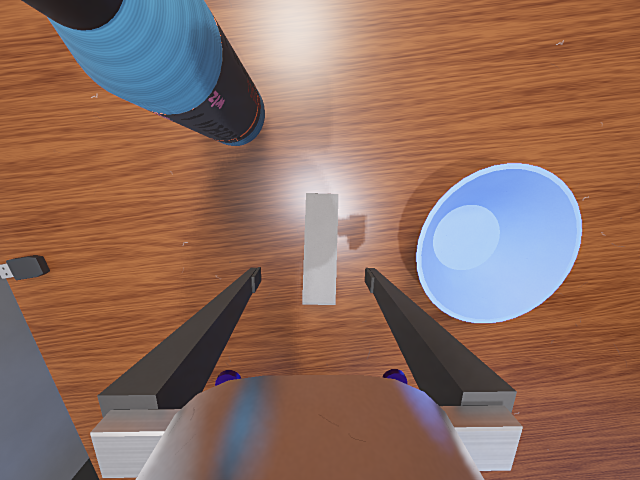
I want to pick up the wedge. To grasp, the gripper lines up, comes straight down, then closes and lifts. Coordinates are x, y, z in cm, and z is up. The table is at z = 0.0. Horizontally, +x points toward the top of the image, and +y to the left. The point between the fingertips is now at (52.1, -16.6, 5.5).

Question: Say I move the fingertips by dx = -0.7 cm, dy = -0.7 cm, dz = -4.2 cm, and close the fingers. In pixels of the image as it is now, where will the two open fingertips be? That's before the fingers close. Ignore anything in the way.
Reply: (280, 262) and (361, 263)

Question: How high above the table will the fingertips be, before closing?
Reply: 1.3 cm

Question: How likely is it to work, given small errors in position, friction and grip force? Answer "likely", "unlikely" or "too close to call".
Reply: likely

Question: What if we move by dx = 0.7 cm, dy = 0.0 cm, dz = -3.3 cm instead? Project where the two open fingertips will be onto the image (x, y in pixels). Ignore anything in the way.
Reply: (269, 250) and (356, 250)

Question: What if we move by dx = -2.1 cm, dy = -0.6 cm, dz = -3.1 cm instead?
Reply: (279, 283) and (362, 284)

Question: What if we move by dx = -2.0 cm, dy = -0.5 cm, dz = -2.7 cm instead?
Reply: (277, 284) and (363, 284)
